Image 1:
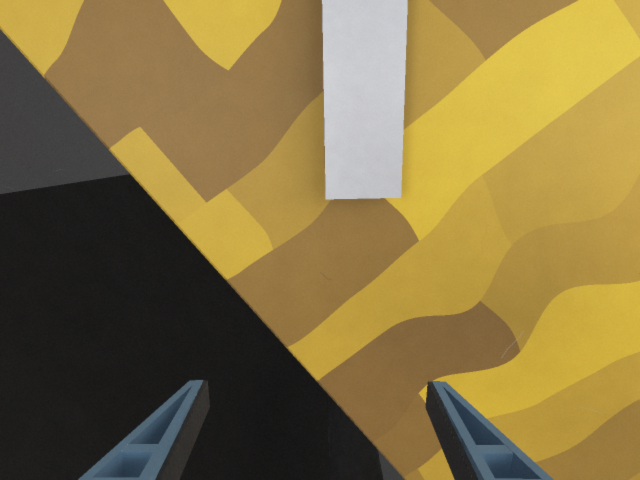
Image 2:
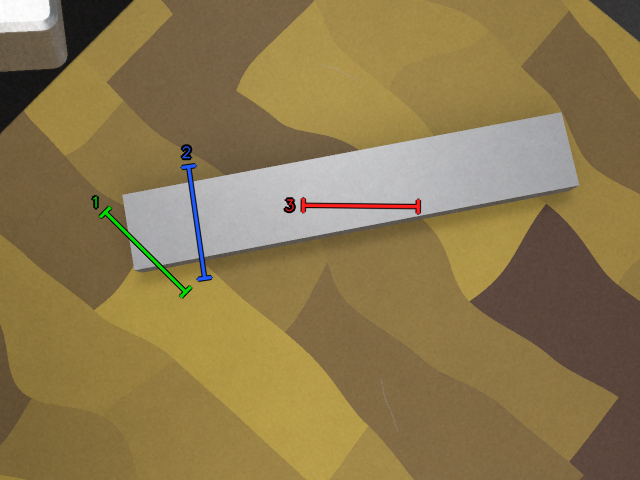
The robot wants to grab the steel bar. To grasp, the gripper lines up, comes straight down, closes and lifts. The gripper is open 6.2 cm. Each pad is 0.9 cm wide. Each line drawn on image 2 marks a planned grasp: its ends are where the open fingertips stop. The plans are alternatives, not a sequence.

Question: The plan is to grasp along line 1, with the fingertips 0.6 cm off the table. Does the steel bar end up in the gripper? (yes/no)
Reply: no

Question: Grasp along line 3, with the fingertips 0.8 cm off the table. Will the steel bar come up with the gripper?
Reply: No

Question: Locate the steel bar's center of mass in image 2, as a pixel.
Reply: [350, 192]
